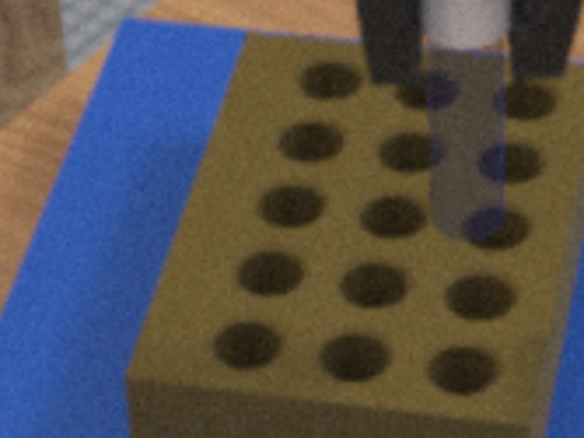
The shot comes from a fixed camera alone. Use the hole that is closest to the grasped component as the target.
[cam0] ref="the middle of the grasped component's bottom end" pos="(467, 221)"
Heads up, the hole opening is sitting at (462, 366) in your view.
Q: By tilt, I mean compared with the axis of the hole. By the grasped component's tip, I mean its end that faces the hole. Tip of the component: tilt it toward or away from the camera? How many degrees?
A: Away, 3°
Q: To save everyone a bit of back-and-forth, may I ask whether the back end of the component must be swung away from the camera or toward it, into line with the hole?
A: Toward
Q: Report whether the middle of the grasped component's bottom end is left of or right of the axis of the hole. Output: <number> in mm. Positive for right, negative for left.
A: 0
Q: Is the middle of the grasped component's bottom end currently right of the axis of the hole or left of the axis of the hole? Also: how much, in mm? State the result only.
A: 0 mm
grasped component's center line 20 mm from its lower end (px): (466, 134)
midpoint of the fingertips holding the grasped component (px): (464, 63)
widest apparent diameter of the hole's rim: 72 px
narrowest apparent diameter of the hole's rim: 49 px
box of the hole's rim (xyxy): [426, 341, 498, 391]
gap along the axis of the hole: 36 mm
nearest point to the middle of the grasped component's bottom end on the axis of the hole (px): (465, 227)
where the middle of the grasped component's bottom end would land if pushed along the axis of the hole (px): (464, 360)
